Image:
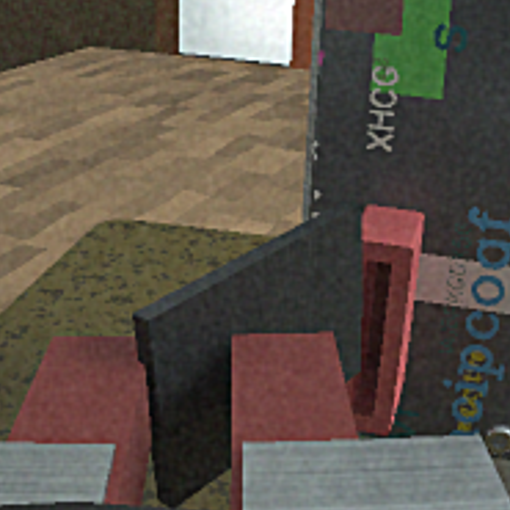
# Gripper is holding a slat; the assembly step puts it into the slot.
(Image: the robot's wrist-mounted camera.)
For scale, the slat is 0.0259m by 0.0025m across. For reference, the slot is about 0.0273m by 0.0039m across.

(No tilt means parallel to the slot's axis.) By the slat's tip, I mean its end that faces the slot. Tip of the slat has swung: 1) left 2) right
2

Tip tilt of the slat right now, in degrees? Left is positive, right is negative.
-22.9°

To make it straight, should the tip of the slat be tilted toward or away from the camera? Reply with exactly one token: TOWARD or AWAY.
AWAY

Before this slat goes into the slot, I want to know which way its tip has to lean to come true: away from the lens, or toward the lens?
Away from the lens

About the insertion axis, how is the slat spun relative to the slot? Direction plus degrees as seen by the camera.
CCW 3.7°

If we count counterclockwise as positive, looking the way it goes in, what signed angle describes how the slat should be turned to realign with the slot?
-3.7°

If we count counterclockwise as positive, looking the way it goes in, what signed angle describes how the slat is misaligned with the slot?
3.7°

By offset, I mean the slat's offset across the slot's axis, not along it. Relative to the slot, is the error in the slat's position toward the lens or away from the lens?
Toward the lens

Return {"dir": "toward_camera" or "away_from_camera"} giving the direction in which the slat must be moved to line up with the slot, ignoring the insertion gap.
{"dir": "away_from_camera"}

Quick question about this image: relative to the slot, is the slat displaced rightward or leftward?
It's displaced leftward.

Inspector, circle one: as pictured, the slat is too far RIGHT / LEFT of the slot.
Left

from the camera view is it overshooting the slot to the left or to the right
to the left
